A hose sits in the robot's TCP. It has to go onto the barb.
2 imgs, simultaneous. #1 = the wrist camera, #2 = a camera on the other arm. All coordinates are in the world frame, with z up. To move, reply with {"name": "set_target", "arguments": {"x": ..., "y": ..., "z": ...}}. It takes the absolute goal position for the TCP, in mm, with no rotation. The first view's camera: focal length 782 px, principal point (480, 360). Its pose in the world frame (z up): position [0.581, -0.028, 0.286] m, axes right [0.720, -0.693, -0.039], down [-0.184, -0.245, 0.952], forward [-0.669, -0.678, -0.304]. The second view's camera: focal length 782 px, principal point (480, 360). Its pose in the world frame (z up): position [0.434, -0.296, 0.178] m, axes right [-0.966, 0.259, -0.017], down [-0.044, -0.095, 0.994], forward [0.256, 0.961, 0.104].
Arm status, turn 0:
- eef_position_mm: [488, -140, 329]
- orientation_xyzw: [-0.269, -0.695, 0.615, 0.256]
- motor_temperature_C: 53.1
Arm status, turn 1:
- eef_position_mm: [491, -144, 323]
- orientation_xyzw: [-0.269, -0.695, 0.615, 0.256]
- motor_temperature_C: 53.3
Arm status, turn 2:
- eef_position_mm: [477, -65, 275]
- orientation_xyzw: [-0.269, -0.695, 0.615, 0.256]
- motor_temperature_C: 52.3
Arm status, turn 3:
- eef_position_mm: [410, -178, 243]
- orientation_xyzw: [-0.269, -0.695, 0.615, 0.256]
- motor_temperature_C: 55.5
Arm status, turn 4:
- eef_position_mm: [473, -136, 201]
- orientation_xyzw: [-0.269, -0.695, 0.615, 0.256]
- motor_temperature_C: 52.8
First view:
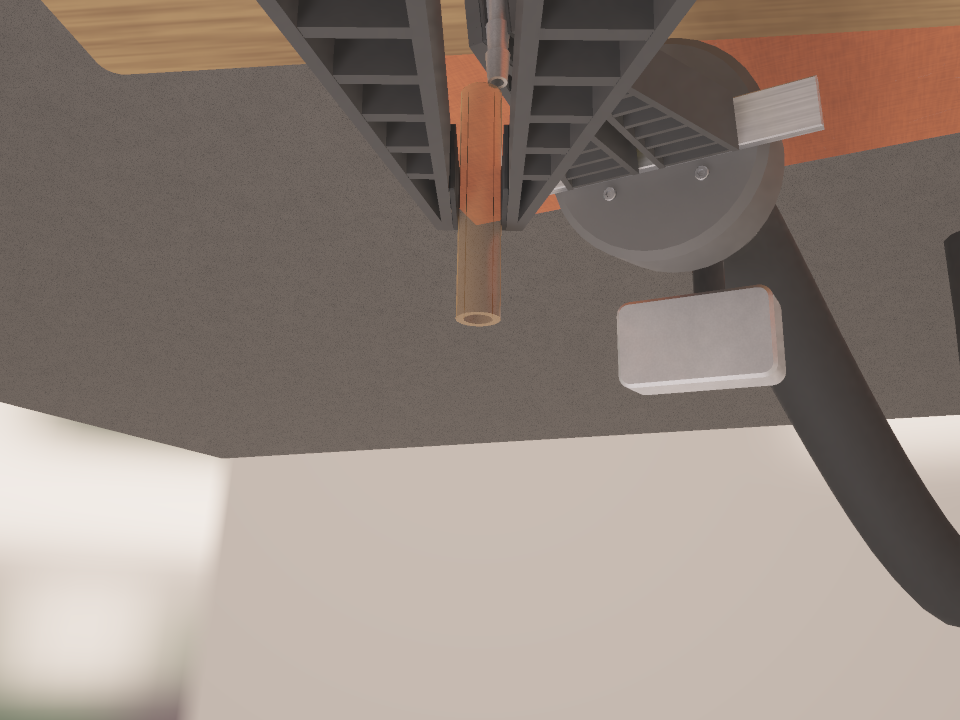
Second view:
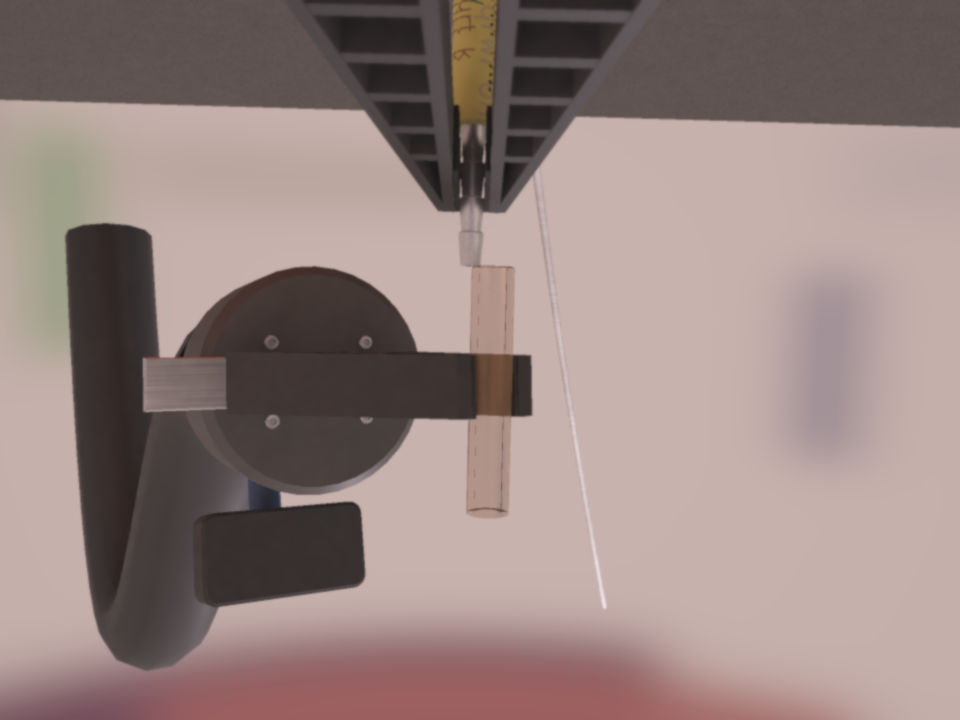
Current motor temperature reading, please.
52.8 C
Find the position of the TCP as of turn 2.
[477, -65, 275]
